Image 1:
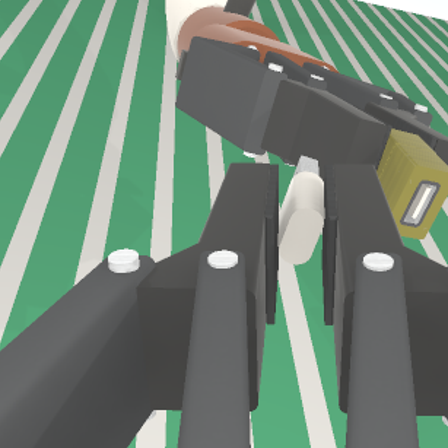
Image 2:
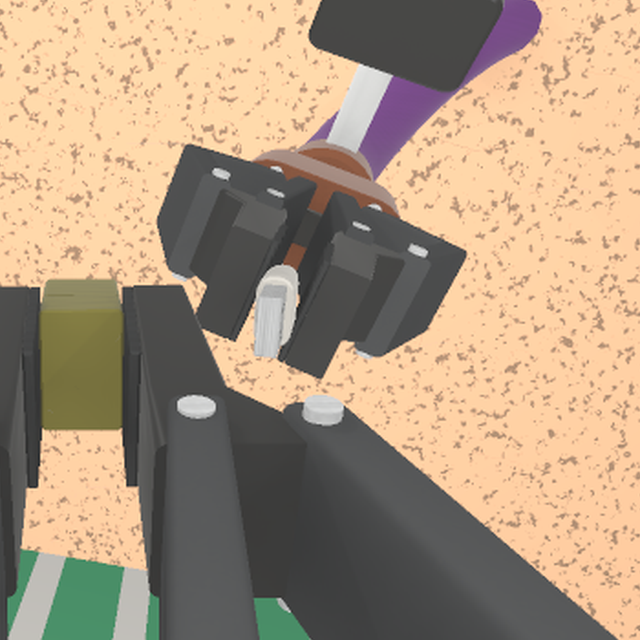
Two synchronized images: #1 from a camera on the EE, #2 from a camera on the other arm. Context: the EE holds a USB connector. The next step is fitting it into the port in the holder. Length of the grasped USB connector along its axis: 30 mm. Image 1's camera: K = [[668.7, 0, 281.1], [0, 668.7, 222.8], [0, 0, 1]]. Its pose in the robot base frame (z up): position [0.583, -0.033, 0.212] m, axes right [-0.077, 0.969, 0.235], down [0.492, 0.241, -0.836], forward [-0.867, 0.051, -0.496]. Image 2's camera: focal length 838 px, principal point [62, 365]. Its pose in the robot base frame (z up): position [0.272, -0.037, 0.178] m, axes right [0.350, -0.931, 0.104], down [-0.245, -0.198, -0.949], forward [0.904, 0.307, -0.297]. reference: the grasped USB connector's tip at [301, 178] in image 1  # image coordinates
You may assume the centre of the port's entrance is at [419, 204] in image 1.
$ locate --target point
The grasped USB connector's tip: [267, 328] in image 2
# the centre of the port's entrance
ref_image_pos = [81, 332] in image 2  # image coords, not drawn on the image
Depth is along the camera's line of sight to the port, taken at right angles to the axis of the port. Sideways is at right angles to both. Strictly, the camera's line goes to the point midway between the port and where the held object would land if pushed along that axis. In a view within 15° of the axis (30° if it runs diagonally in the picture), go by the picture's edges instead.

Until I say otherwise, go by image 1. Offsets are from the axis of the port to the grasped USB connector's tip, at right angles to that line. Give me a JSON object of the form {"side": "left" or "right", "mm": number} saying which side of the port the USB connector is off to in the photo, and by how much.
{"side": "left", "mm": 21.0}

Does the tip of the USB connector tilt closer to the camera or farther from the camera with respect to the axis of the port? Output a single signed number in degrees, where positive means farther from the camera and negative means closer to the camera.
14

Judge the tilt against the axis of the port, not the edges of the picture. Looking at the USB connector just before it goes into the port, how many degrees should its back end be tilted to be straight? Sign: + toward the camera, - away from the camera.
-14°

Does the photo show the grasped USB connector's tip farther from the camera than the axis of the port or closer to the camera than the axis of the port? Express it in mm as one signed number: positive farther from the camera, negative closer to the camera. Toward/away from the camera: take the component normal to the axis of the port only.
-29.3

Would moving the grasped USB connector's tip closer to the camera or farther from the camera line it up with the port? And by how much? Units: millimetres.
29.3 mm farther

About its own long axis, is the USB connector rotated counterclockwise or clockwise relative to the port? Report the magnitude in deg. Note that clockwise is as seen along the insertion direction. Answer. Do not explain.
2 degrees counterclockwise

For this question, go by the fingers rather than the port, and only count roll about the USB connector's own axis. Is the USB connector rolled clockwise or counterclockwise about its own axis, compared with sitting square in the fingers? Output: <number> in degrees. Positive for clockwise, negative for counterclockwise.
18

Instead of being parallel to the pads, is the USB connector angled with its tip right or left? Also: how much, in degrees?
0 degrees

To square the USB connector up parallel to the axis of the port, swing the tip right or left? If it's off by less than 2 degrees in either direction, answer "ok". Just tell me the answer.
left

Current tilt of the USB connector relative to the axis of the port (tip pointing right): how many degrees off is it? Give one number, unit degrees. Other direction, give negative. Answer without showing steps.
10
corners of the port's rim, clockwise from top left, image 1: [422, 183], [437, 186], [417, 224], [403, 221]
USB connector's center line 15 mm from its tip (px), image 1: [301, 205]
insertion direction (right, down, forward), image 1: [-0.25, -0.54, 0.80]
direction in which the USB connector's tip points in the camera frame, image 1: [0.03, -0.46, 0.89]
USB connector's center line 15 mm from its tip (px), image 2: [274, 309]
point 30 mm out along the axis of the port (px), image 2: [81, 297]
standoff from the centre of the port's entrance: 0.8 mm
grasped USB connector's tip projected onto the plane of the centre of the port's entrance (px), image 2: [268, 329]
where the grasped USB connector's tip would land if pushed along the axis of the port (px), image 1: [300, 177]
